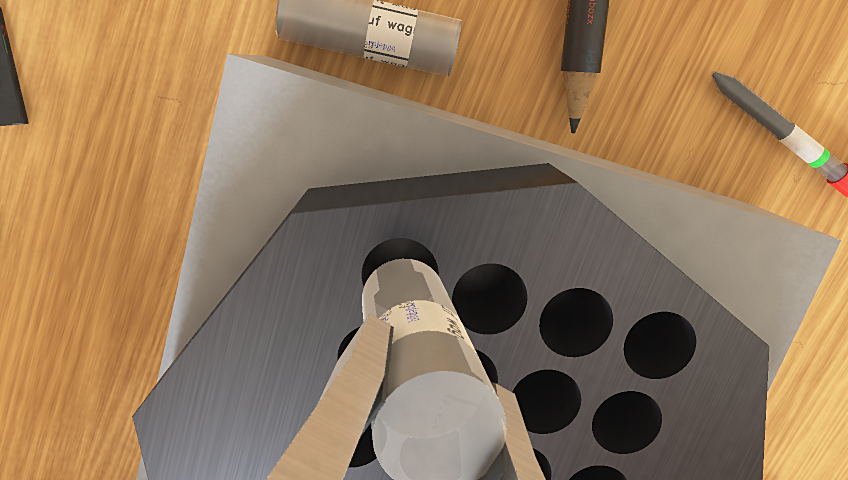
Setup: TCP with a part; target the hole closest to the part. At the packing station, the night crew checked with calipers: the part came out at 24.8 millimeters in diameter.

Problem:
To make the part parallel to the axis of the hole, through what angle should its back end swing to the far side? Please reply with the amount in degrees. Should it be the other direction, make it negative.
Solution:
+2
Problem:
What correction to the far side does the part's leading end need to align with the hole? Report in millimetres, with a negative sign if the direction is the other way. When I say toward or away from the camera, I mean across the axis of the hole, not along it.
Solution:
-0.4
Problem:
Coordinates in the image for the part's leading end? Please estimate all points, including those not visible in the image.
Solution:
[403, 297]
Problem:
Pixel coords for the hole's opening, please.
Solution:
[400, 275]
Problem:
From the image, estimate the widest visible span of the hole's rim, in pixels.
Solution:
77
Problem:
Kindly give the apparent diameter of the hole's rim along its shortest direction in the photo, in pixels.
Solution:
73
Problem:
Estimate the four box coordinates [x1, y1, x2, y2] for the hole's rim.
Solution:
[361, 238, 438, 311]
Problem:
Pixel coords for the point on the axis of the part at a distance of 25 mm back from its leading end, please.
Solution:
[411, 328]
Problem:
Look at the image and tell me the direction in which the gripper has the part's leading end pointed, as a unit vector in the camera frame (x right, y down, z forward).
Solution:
[-0.12, -0.24, 0.96]
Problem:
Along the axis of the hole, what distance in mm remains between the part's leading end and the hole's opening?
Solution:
19.9 mm
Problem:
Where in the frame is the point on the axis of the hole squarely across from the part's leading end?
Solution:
[400, 296]
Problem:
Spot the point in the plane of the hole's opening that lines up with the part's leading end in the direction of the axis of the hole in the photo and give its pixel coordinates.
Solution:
[402, 276]
